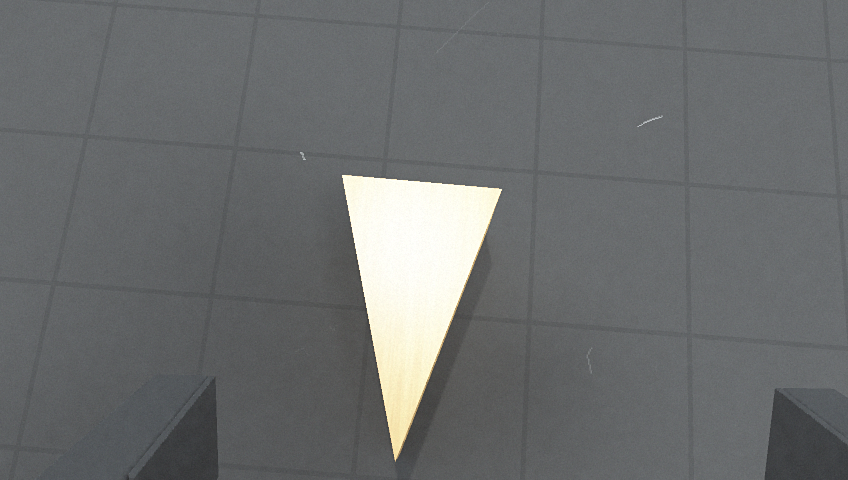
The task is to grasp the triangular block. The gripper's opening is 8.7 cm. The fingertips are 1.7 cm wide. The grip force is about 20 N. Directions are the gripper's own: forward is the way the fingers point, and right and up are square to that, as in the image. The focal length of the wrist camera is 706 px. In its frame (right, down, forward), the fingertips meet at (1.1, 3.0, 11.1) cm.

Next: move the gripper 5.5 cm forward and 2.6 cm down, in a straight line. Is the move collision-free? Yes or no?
Yes
